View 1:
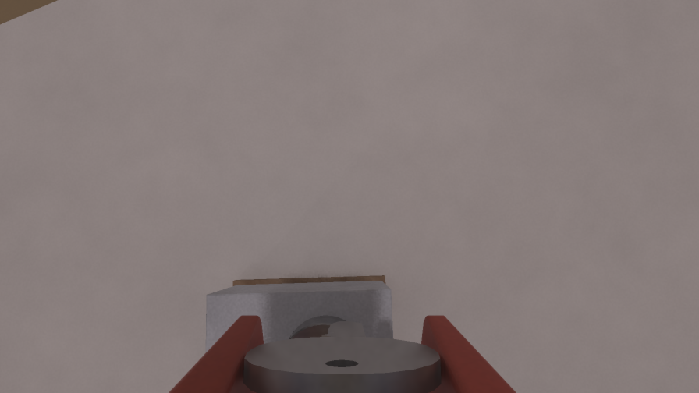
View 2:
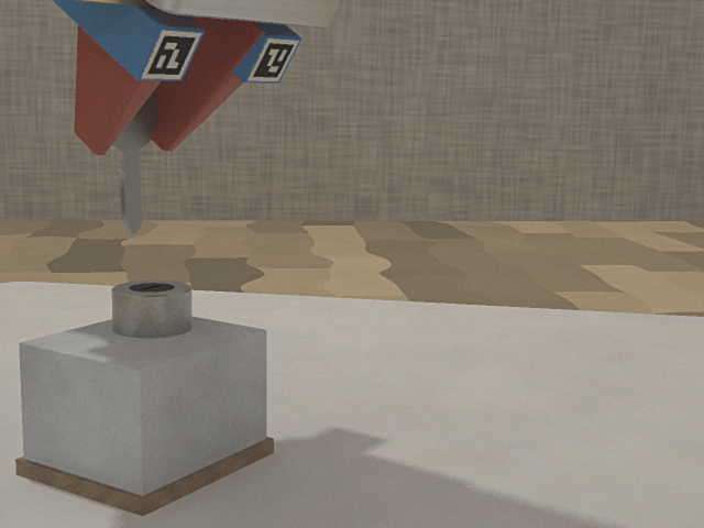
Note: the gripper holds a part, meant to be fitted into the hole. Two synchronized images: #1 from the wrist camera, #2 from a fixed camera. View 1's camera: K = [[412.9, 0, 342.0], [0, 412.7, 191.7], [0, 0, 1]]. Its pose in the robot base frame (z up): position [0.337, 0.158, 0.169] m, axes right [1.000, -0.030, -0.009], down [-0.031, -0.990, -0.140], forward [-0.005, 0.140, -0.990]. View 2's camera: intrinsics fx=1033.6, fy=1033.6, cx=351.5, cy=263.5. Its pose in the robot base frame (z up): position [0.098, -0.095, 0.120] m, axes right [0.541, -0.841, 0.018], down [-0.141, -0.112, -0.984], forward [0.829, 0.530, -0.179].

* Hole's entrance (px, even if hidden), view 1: (323, 371)
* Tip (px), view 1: (343, 325)
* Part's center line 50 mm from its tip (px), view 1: (341, 381)
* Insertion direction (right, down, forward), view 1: [0.01, 0.14, 0.99]
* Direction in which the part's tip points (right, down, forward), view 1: [0.01, 0.19, 0.98]
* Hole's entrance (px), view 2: (151, 287)
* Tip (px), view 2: (131, 233)
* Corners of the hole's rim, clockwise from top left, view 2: (139, 289), (158, 284), (164, 285), (145, 290)
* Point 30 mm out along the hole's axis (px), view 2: (150, 191)
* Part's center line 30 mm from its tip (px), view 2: (126, 139)
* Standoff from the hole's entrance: 1.49 cm
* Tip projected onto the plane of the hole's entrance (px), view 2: (132, 279)
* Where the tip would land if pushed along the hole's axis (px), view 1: (344, 315)
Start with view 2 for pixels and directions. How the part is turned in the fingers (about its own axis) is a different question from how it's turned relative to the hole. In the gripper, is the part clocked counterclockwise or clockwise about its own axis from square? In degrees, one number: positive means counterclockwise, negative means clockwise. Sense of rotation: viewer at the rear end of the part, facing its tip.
0
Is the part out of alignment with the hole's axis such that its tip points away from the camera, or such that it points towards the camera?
Towards
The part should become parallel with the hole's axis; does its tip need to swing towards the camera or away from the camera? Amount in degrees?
Away, 2°
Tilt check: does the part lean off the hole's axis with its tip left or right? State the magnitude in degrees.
Right, 2°
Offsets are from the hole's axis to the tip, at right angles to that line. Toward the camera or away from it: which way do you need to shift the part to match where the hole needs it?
Toward
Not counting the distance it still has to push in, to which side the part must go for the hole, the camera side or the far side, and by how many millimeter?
To the camera side, 14.0 mm.
